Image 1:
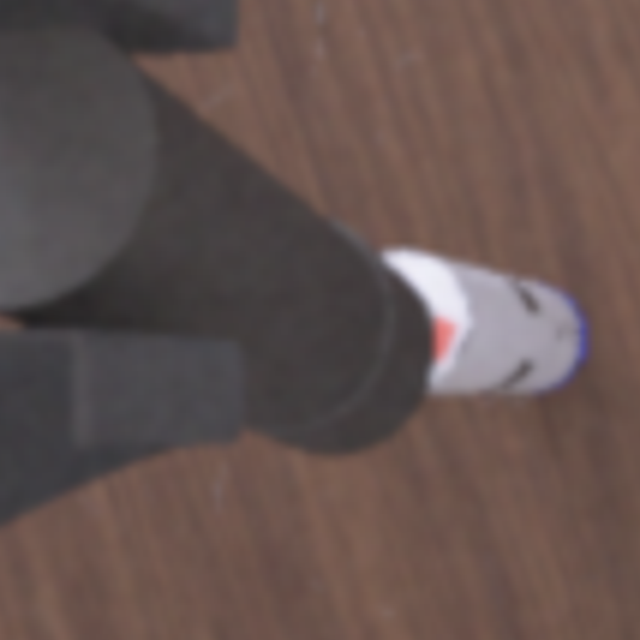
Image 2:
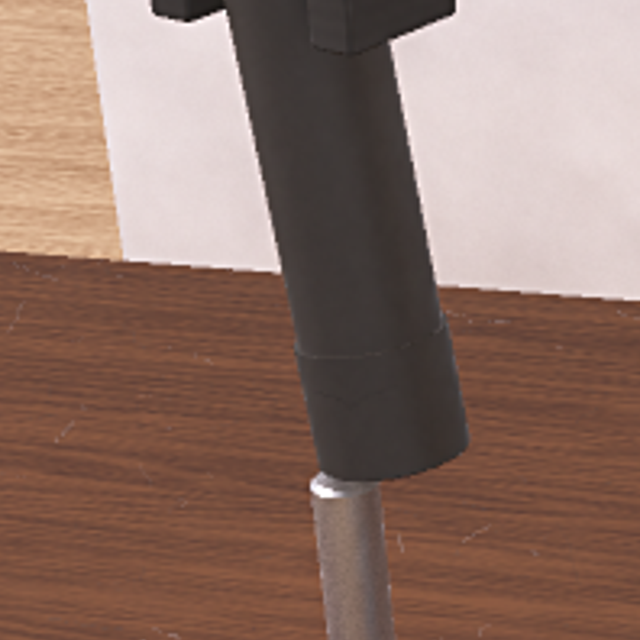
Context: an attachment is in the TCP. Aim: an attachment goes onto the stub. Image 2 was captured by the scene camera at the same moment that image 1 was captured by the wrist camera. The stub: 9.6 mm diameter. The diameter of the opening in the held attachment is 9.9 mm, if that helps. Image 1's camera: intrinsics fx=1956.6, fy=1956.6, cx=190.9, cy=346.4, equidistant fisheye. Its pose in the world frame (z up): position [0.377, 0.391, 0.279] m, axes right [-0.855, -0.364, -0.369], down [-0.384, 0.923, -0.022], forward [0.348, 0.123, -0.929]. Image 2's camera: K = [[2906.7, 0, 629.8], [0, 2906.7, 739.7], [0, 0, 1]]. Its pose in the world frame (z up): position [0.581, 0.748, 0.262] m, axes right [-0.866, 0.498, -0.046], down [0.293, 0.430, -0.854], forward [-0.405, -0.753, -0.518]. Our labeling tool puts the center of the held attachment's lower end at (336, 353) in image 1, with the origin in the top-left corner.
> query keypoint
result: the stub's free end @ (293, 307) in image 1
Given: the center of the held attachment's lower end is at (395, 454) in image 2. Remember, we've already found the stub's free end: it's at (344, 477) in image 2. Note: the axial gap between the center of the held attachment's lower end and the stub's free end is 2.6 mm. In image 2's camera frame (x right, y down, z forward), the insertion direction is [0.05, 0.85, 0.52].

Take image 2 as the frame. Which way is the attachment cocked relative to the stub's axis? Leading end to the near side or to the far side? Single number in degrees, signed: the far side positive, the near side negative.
-6.8
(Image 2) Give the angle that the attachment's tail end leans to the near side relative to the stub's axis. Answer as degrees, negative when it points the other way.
-6.8
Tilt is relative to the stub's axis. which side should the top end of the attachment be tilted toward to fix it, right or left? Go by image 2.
right
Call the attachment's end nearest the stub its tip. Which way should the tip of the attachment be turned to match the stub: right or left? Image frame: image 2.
Left
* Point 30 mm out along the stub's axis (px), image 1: (187, 293)
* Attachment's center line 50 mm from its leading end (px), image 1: (158, 245)
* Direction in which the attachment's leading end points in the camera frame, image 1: [0.35, 0.17, 0.92]
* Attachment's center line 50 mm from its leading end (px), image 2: (323, 99)
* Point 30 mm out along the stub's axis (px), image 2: (322, 275)
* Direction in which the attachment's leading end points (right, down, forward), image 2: [0.16, 0.89, 0.42]
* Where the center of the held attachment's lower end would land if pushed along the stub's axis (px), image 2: (396, 471)
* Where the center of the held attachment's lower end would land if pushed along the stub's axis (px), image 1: (343, 354)
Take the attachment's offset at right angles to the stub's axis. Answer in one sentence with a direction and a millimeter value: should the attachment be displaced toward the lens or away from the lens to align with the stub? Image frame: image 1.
It should be displaced 5.9 mm away from the lens.
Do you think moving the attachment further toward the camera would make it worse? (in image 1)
Yes
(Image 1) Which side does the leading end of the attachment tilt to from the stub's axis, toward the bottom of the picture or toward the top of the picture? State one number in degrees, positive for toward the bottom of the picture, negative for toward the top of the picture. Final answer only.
8.8
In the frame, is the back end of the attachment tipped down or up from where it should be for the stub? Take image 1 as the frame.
up
